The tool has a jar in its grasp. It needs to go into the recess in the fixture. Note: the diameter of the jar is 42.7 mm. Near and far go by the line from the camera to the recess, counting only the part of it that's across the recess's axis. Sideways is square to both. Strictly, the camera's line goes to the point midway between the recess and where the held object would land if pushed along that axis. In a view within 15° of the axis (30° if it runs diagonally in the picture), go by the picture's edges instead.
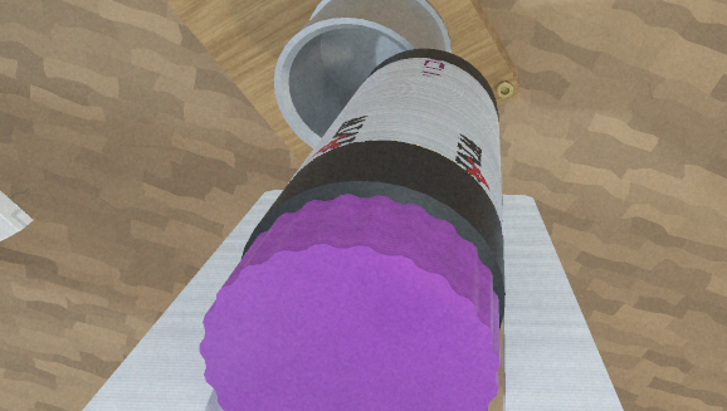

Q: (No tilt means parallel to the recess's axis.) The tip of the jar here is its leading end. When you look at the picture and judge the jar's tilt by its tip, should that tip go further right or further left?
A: The tip should go further left.
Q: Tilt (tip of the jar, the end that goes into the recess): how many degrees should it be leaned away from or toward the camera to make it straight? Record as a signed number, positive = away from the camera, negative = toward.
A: -6°
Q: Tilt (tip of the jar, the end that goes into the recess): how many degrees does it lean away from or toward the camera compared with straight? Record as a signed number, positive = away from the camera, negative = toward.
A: 6°
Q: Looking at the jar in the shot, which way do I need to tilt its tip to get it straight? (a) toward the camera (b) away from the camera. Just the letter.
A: a
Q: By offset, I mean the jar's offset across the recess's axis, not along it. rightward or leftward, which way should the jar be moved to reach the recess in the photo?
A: leftward
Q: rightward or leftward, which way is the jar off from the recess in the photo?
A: rightward
